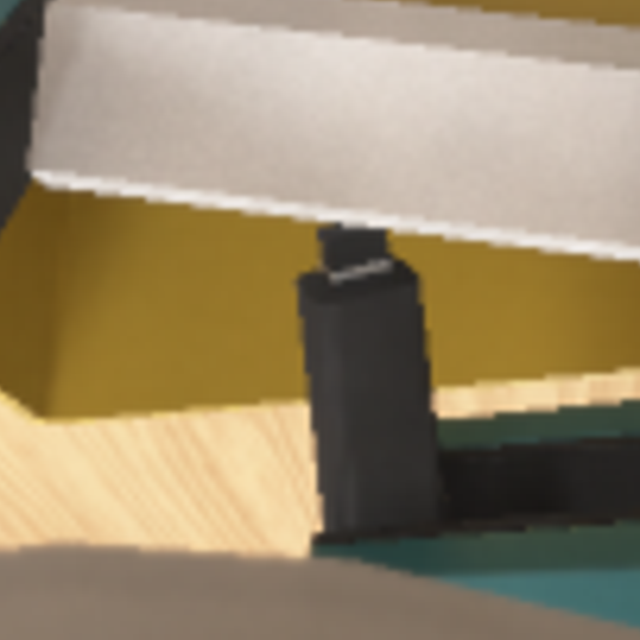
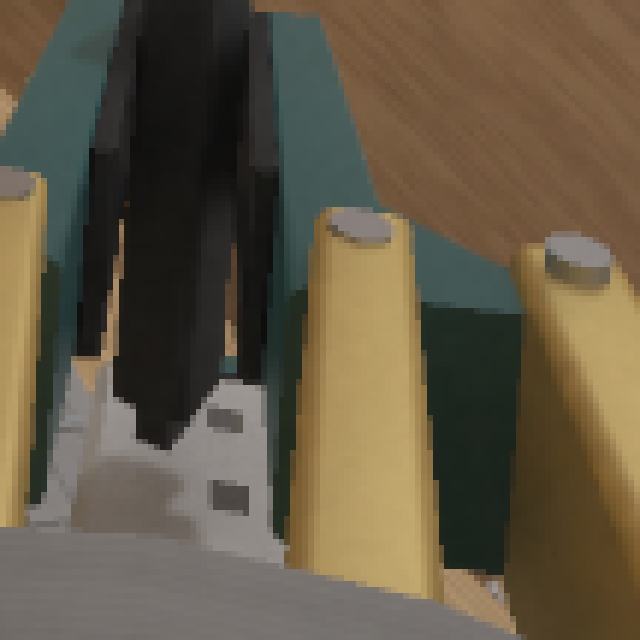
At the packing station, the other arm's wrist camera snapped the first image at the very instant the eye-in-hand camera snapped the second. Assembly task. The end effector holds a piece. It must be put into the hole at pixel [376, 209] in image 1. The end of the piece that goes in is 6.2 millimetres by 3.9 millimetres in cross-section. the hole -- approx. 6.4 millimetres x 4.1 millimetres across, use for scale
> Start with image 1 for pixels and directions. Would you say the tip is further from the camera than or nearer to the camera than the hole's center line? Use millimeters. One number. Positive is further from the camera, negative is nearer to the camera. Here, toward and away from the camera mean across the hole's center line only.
7.5

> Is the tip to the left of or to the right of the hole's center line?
left

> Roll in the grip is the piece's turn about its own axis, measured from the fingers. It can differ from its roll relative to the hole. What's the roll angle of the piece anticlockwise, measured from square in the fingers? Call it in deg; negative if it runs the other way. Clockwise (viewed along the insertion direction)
-23

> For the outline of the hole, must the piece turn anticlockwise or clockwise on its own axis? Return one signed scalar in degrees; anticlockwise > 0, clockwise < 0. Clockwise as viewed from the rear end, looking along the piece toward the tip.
23

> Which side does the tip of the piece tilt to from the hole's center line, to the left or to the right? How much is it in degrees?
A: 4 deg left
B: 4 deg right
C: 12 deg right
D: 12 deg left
D

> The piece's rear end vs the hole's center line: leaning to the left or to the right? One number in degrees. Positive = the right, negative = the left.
12

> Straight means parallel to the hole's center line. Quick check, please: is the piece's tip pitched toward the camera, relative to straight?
Yes

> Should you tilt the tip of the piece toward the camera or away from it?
away

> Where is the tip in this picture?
(351,225)

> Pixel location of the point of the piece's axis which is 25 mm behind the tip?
(380,484)

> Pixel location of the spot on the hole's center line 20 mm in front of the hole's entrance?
(358,429)

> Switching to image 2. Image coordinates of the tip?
(163,431)

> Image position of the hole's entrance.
(228,496)

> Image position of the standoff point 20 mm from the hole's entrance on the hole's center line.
(252,291)

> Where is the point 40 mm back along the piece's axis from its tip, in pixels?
(192,60)

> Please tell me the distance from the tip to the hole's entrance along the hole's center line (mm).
4.1 mm

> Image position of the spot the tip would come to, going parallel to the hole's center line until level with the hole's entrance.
(158,472)

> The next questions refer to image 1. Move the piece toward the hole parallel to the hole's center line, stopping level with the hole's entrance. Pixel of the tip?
(354,184)

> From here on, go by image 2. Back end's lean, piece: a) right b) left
b

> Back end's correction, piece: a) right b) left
a
